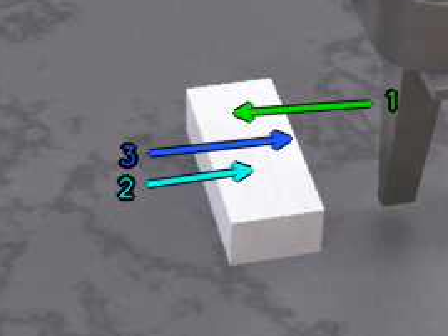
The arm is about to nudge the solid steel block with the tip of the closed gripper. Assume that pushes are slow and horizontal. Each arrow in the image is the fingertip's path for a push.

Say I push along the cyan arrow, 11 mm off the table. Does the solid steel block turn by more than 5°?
No
